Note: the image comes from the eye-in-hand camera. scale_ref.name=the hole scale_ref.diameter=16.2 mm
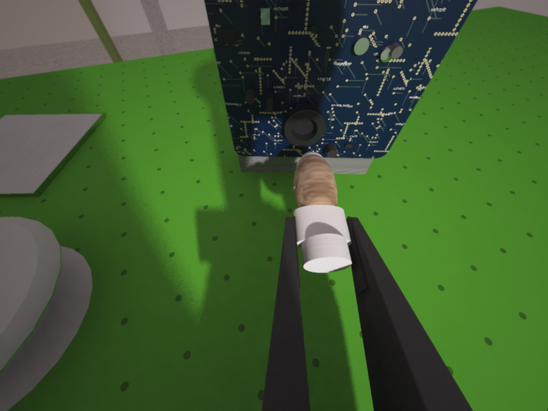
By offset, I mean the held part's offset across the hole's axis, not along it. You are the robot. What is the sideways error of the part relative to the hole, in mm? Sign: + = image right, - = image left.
+1 mm
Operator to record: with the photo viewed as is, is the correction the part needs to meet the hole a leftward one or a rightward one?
Leftward
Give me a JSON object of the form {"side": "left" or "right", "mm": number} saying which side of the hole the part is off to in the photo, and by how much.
{"side": "right", "mm": 1}
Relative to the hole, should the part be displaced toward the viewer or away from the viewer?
Toward the viewer
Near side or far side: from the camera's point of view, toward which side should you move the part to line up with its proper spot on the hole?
Near side
